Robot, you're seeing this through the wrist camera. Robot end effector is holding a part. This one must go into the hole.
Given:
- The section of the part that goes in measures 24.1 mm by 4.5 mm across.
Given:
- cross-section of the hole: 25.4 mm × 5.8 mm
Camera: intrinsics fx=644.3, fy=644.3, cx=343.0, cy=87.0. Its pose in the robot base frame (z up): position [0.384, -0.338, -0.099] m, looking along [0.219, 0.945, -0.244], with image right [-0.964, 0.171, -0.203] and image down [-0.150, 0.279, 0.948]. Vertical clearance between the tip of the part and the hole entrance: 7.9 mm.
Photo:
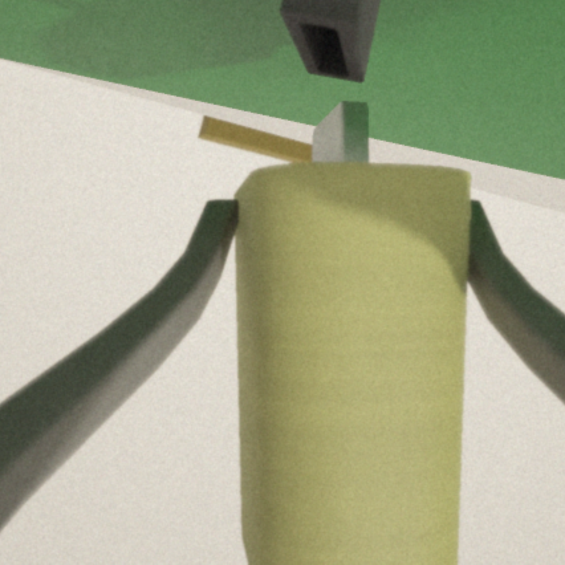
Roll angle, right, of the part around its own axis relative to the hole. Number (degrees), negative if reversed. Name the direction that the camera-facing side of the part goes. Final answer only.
18
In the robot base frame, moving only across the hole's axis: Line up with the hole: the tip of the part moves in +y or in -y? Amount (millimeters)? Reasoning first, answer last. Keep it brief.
Move right ≈ -4.2 mm, along [-0.97, 0.24, 0.00]
Move away from the camera ≈ -10.2 mm, along [0.24, 0.97, 0.00]
y: -4.2 × 0.24 + -10.2 × 0.97 = -10.9 mm
Answer: -y, 10.9 mm
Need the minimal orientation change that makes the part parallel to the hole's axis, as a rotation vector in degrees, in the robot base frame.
[1, 12, 0]
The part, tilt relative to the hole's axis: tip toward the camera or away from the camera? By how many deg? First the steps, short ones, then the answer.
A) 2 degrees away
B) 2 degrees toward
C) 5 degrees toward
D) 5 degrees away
If it were straight, the part would be seen about 79° from end-on
It's seen about 77° from end-on
Its back end leans 79 - 77 = 2° toward the camera, so its tip points away from the camera
Answer: A
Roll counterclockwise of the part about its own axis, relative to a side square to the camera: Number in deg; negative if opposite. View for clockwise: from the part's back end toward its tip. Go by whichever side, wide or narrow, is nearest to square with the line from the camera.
-13
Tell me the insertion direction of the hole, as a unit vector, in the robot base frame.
[0.00, 0.00, -1.00]
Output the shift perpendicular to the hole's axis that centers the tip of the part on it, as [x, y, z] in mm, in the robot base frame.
[1.6, -10.9, 0.0]
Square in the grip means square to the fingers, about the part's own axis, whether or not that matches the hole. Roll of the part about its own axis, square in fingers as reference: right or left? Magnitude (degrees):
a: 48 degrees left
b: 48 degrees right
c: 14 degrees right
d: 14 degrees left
c
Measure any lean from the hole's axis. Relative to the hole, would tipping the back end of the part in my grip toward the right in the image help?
No
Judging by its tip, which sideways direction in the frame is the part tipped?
Left
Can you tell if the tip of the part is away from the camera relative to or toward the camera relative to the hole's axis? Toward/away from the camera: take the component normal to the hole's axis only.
Away
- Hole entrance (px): [326, 53]
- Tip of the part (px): [338, 117]
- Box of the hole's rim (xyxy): [298, 21, 349, 77]
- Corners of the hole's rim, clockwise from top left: [298, 21], [337, 28], [349, 77], [318, 72]
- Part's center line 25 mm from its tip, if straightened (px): [307, 262]
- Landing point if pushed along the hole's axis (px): [347, 74]
